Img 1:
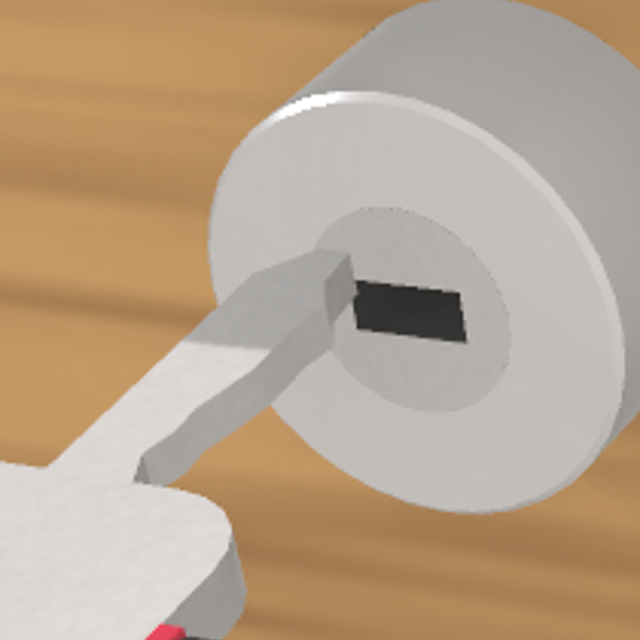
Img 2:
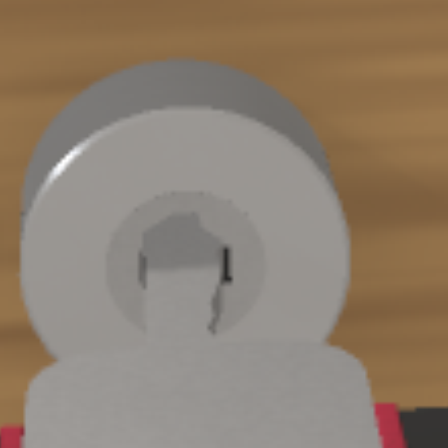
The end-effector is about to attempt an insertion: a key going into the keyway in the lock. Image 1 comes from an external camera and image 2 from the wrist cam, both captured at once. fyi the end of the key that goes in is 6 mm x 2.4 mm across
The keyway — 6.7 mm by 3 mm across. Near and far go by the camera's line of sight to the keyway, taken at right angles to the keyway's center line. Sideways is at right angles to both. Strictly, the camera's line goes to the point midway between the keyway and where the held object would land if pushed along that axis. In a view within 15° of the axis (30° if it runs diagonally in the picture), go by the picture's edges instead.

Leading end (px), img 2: (185, 228)
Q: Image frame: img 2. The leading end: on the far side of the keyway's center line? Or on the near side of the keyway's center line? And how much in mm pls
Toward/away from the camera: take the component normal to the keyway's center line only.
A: 5.2 mm to the near side
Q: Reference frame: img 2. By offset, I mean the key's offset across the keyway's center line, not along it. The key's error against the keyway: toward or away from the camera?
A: Toward
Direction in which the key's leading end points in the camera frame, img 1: [0.47, -0.50, 0.73]
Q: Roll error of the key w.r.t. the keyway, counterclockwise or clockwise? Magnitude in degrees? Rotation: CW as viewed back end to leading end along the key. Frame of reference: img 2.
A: 1° counterclockwise
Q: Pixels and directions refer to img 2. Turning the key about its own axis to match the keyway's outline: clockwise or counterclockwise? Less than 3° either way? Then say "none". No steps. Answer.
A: none
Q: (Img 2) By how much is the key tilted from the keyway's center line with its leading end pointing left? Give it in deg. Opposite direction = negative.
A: -1
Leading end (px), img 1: (338, 270)
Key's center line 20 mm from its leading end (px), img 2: (193, 352)
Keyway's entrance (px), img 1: (408, 310)
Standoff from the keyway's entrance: 5.6 mm
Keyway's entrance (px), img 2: (185, 267)
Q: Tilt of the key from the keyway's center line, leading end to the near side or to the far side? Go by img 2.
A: Near side
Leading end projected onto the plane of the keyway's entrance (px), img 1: (392, 221)
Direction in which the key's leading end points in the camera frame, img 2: [-0.02, -0.36, 0.93]
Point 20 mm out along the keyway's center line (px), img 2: (199, 377)
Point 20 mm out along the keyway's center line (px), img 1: (207, 501)
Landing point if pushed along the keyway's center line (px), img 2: (181, 201)
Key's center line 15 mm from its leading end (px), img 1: (178, 425)
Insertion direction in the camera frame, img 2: [-0.04, -0.31, 0.95]
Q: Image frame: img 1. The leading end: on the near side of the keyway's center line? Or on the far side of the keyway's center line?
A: Near side
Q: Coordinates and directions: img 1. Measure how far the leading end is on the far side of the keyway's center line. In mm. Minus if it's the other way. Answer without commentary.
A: -3.4
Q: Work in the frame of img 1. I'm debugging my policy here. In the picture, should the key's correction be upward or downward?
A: Downward
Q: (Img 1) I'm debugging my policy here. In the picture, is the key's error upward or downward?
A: Upward
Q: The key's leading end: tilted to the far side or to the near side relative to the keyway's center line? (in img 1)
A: Near side
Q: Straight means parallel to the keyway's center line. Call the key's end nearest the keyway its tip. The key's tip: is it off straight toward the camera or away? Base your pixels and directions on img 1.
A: Toward, by 3°.
